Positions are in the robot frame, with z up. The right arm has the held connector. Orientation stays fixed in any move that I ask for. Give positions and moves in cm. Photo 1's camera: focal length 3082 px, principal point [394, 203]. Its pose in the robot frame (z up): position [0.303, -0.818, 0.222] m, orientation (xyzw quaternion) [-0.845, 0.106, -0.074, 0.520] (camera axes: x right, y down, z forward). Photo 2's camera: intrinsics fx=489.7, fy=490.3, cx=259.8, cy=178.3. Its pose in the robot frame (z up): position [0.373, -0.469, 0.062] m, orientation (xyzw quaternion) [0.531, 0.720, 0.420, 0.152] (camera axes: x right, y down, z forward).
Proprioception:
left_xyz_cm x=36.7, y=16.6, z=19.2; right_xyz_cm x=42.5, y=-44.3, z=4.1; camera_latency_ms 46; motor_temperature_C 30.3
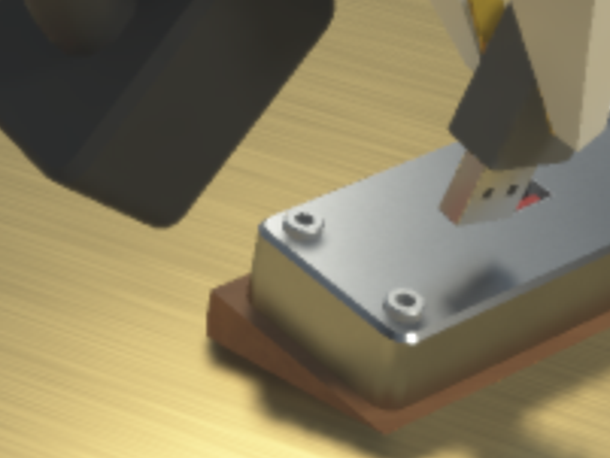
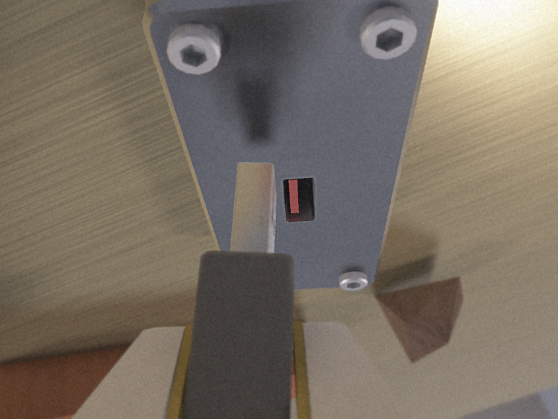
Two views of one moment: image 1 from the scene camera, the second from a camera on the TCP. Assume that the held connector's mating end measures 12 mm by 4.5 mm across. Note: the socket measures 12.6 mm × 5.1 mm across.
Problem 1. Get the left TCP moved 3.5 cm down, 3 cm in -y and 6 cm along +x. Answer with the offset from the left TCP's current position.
x=6.0, y=-3.0, z=-3.5

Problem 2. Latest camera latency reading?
46 ms
